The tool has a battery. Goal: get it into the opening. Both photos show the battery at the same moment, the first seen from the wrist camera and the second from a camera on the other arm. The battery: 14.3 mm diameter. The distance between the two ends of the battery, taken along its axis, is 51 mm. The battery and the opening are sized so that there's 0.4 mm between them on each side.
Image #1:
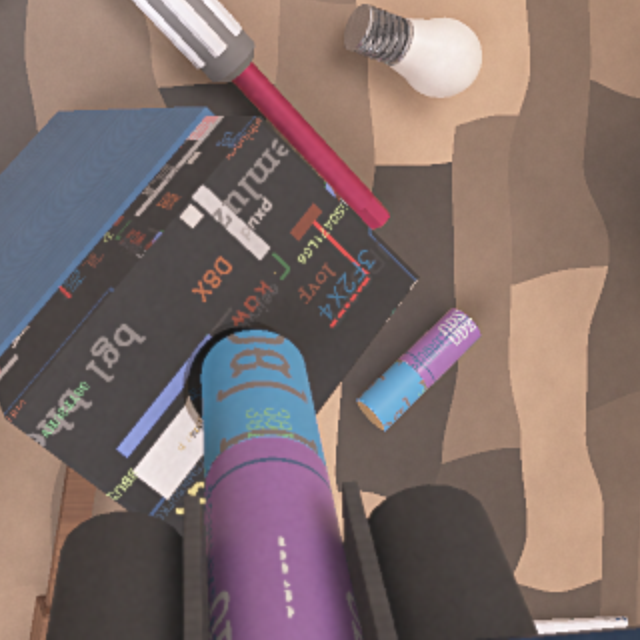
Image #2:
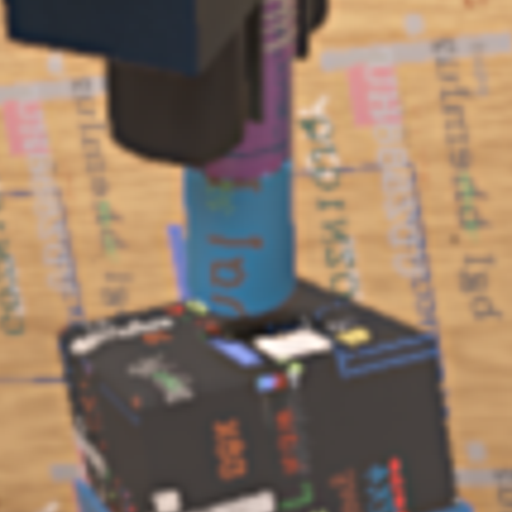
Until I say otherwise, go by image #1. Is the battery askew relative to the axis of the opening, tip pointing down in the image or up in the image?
Up
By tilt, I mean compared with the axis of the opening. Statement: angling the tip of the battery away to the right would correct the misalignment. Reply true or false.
false
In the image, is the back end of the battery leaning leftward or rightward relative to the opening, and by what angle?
Leftward, 18.2°
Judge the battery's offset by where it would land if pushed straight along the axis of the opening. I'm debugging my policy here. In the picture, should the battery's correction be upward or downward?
Downward
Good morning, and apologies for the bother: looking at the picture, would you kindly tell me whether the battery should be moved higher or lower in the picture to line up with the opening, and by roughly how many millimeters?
Lower, by 2.9 mm
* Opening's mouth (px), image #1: [240, 380]
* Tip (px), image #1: [253, 372]
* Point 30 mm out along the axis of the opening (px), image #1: [344, 457]
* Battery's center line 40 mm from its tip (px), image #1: [284, 631]
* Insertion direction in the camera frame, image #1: [-0.36, -0.05, 0.93]
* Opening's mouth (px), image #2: [269, 324]
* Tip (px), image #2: [241, 284]
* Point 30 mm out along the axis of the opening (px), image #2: [232, 102]
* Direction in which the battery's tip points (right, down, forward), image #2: [-0.07, 0.83, 0.56]
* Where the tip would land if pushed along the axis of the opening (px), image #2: [248, 326]
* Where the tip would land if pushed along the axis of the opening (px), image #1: [236, 361]
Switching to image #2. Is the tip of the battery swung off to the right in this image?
No.
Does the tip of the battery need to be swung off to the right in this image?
Yes.
